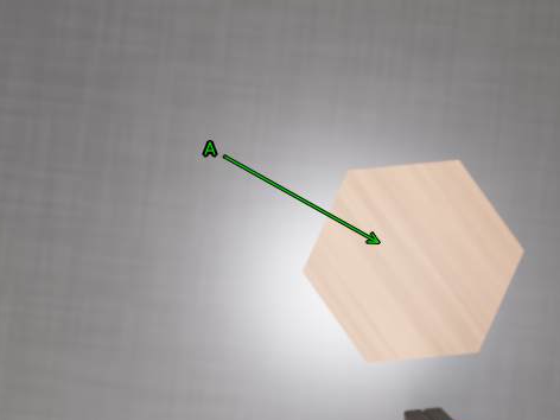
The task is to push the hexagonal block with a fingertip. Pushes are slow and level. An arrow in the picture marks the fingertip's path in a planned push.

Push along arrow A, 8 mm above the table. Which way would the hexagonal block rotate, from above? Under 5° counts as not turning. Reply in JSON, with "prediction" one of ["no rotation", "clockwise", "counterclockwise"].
{"prediction": "no rotation"}
